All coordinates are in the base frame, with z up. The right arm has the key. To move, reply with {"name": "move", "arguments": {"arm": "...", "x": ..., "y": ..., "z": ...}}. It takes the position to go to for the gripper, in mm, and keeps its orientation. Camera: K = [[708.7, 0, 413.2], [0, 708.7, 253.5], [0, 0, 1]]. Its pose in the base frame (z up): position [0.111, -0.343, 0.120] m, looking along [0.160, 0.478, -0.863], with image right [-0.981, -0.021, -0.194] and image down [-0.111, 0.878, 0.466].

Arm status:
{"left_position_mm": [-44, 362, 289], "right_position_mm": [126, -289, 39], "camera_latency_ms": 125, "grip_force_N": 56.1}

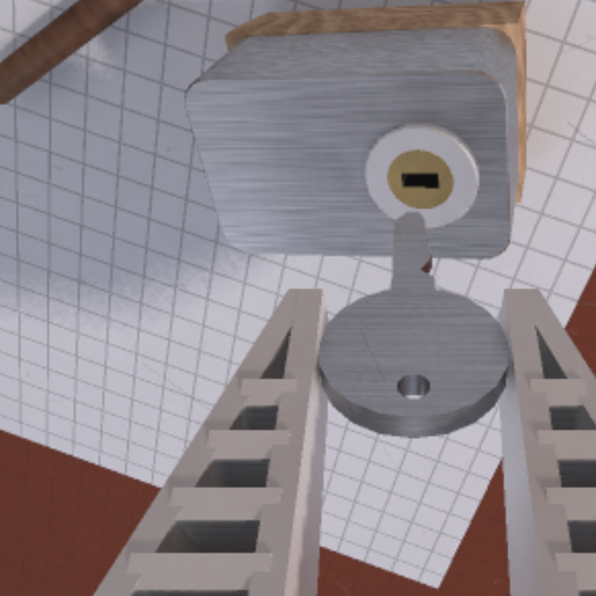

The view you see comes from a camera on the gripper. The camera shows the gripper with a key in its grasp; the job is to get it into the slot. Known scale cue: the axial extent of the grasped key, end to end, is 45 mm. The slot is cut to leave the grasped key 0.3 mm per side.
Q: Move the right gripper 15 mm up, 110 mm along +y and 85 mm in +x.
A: {"name": "move", "arguments": {"arm": "right", "x": 211, "y": -179, "z": 54}}
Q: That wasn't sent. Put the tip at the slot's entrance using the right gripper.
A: {"name": "move", "arguments": {"arm": "right", "x": 127, "y": -290, "z": 25}}
